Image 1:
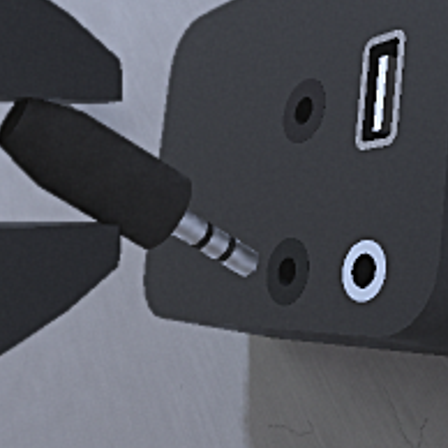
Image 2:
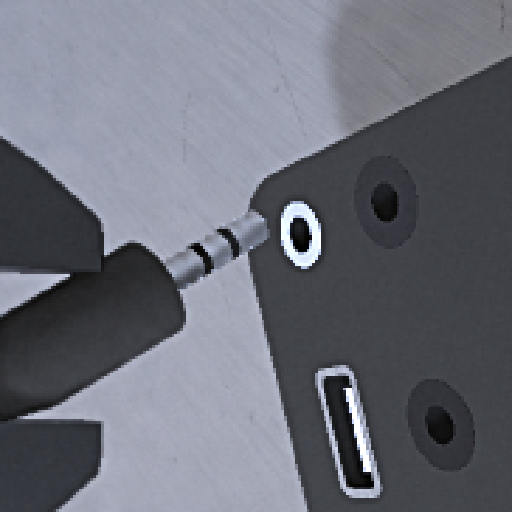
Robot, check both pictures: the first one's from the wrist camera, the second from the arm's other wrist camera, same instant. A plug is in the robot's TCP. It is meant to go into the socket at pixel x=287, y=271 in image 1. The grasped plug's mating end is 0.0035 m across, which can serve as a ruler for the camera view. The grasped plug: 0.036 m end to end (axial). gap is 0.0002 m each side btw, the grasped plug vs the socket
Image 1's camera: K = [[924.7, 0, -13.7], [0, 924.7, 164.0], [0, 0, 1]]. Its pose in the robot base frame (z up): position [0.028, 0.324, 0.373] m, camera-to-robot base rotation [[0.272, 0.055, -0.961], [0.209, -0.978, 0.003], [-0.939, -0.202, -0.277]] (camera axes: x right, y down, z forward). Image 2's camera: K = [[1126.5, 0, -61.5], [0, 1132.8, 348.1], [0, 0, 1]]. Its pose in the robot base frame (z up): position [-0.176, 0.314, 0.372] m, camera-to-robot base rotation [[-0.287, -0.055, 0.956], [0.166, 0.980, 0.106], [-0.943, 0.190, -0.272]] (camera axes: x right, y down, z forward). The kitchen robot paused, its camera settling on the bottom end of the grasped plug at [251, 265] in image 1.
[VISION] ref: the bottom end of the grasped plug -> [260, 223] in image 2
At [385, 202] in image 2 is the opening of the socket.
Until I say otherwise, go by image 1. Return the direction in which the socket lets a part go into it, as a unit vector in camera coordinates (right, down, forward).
[0.94, 0.20, 0.28]
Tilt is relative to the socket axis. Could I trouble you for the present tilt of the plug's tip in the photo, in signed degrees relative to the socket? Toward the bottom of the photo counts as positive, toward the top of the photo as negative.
+18°
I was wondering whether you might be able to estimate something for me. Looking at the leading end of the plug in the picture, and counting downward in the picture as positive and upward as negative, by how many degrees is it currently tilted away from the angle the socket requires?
+18°
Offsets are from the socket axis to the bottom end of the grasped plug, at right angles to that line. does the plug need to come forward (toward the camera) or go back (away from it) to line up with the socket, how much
back, 6.9 mm
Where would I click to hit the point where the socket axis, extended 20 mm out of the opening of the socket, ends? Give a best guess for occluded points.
[155, 245]
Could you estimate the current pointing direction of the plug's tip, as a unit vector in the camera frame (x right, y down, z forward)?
[0.83, 0.49, 0.25]
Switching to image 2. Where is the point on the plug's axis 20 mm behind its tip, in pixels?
[103, 316]
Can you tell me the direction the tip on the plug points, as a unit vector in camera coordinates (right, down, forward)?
[0.84, -0.48, 0.24]
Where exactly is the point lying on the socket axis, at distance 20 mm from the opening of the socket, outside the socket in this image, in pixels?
[209, 235]
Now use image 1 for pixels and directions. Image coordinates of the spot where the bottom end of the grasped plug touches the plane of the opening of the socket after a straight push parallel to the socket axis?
[318, 278]
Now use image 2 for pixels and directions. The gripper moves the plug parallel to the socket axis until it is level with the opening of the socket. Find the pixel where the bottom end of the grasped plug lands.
[342, 208]
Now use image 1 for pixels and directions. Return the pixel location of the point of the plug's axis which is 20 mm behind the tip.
[124, 187]
